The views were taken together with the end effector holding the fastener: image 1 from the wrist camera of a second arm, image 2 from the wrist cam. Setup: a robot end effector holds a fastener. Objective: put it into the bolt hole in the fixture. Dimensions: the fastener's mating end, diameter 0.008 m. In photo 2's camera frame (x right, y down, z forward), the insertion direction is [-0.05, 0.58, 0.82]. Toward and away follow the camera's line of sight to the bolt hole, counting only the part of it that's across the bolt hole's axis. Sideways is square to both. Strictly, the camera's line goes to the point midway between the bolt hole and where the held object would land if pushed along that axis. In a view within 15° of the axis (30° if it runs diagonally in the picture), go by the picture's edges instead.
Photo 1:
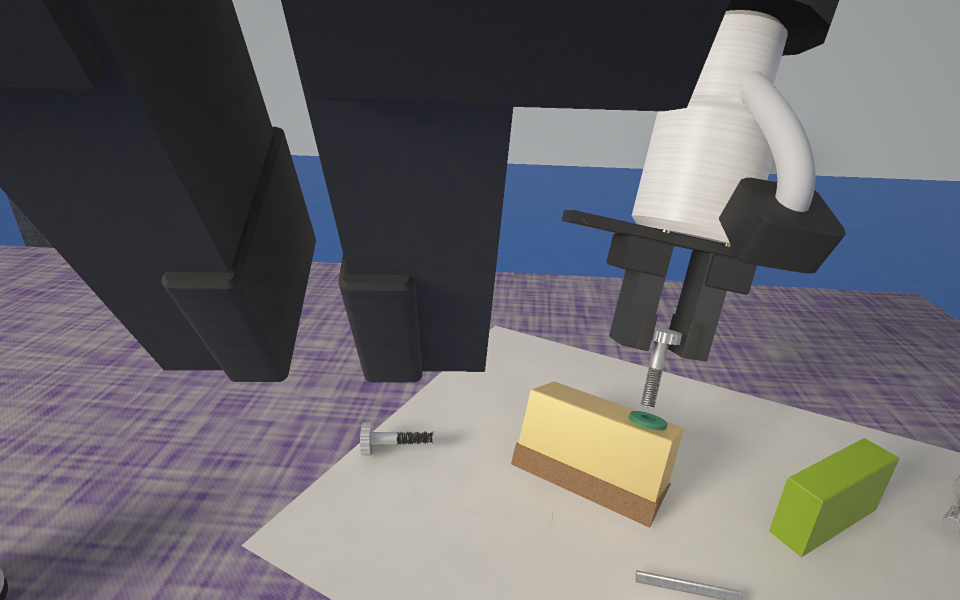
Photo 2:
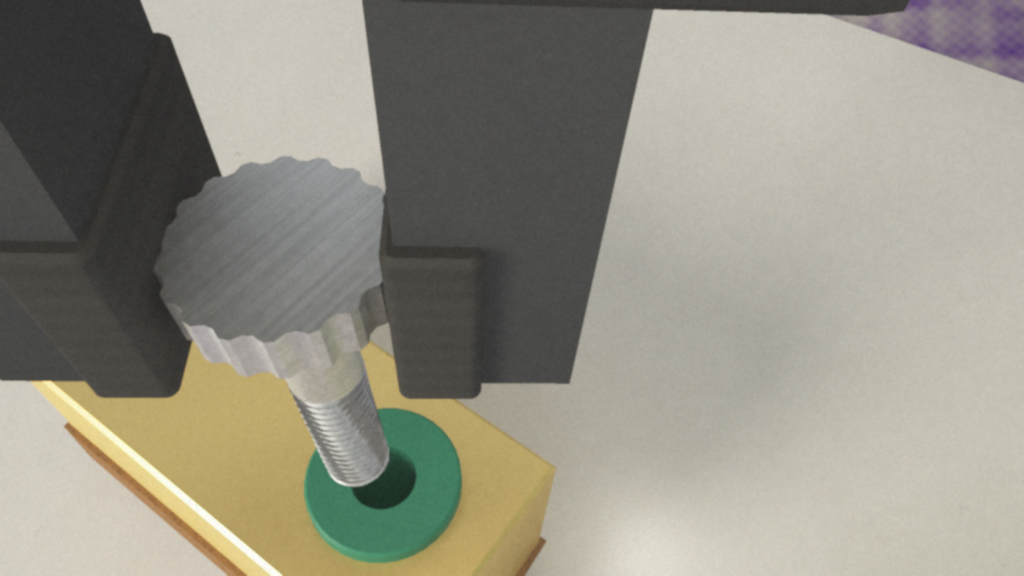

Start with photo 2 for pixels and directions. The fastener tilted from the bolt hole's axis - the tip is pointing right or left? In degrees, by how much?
1.8° right
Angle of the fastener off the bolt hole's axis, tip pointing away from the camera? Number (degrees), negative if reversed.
-1.4
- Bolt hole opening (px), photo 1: [648, 417]
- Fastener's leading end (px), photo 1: [647, 405]
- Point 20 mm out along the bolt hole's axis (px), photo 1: [658, 383]
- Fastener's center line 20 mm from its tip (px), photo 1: [655, 370]
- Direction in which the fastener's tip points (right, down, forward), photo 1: [-0.17, 0.98, 0.14]
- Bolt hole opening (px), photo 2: [383, 477]
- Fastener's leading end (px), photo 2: [357, 457]
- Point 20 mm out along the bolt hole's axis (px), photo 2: [367, 408]
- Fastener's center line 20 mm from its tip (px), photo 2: [328, 378]
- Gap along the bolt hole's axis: 6.6 mm
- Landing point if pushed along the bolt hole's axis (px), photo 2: [363, 478]
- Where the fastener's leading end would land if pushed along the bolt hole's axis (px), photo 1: [644, 417]
